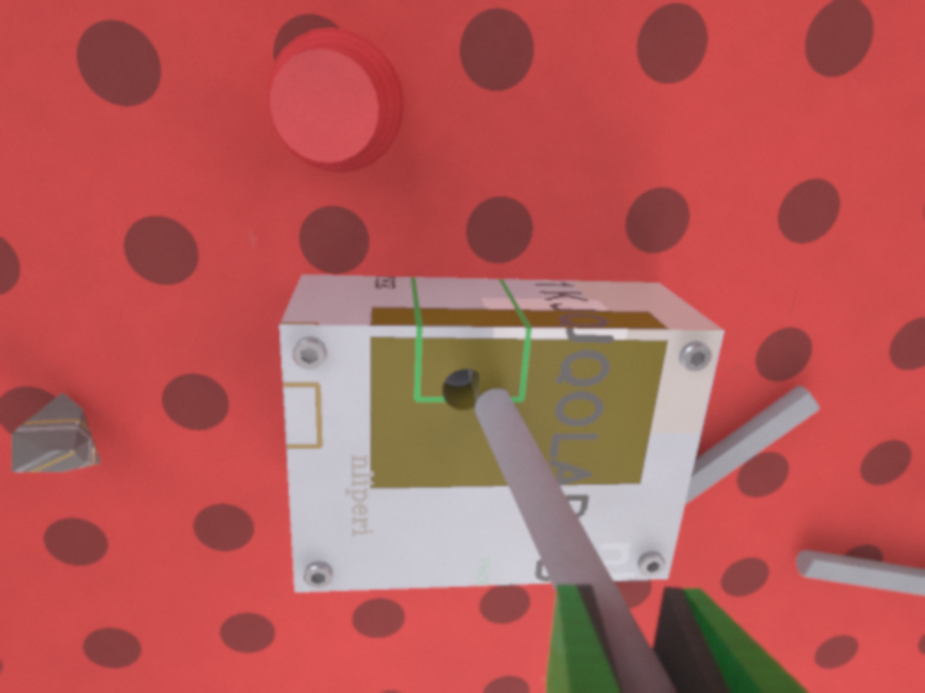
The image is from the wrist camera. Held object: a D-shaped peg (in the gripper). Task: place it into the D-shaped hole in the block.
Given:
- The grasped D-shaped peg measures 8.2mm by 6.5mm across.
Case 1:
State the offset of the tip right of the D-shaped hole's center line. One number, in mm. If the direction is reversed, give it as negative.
+4.9

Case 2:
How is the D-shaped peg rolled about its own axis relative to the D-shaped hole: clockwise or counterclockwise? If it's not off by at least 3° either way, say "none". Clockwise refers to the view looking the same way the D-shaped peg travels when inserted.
none

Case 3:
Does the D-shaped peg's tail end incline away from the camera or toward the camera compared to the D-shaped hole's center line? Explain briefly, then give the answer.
Tip at [494, 405]
50 mm back along its center line: [586, 587]
If it were straight, that would be at [551, 579]
The difference has a component of 18.7 px away from the camera
At about 5.58 px/mm, that's 18.7 / 5.58 = 3.4 mm
Its tail end leans asin(3.4 / 50) = 4° that way, so its tip points toward the camera
=> away

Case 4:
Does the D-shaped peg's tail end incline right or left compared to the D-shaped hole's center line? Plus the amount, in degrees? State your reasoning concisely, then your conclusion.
Tip at [494, 405]
50 mm back along its center line: [586, 587]
If it were straight, that would be at [551, 579]
The difference has a component of 31.6 px right
At about 7.39 px/mm, that's 31.6 / 7.39 = 4.3 mm
Its tail end leans asin(4.3 / 50) = 5° that way, so its tip points left
=> 5° right

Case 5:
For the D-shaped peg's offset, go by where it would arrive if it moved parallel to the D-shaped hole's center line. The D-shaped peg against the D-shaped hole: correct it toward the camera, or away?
toward the camera

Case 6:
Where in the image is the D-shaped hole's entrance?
[464, 390]

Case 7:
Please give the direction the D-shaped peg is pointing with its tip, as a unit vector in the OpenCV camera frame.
[-0.21, -0.41, 0.89]

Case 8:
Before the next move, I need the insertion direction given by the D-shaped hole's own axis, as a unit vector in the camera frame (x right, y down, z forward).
[-0.11, -0.38, 0.92]

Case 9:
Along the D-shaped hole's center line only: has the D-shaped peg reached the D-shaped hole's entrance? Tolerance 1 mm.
yes

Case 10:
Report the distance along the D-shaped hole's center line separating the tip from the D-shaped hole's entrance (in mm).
0.5

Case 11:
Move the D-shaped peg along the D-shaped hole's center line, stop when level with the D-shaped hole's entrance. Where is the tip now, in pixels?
[493, 404]
